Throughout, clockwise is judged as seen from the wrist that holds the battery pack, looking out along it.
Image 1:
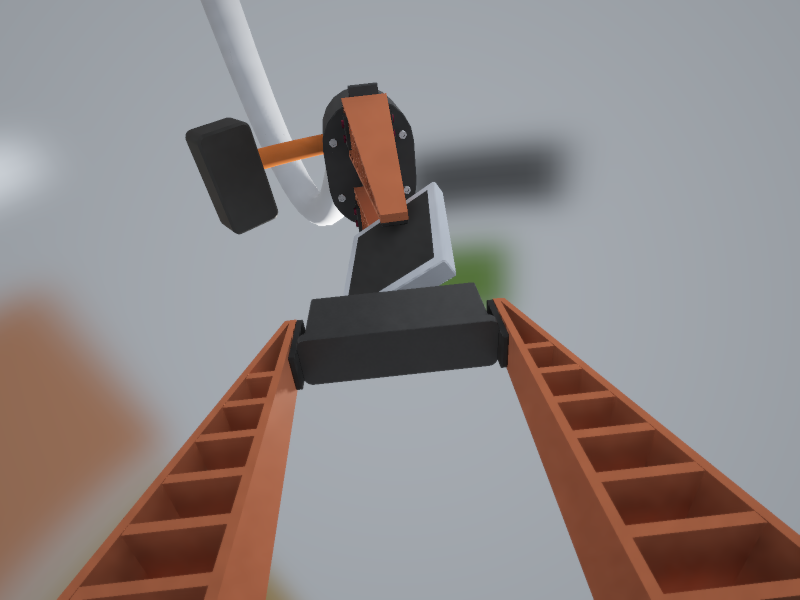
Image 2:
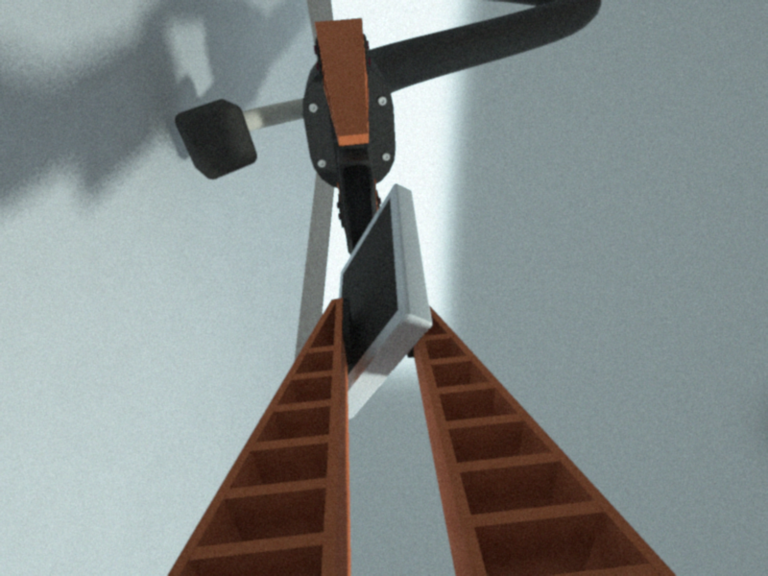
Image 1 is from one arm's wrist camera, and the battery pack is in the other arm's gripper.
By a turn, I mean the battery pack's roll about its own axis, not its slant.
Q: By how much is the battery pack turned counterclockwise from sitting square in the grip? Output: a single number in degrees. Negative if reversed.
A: -32
